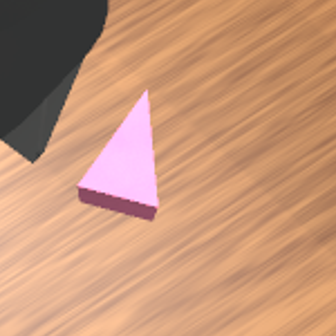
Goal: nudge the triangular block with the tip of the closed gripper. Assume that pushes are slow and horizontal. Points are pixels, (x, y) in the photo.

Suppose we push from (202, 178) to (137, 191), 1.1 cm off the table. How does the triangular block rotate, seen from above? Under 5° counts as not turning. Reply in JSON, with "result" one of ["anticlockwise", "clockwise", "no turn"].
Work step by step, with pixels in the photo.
In the photo, it goes mostly left.
The center of mass is at (126, 169). Projected to the push's height, it's at (125, 173).
The push's line passes below the center of mass.
Pushing left, below the center of mass, turns it clockwise.
Answer: {"result": "clockwise"}
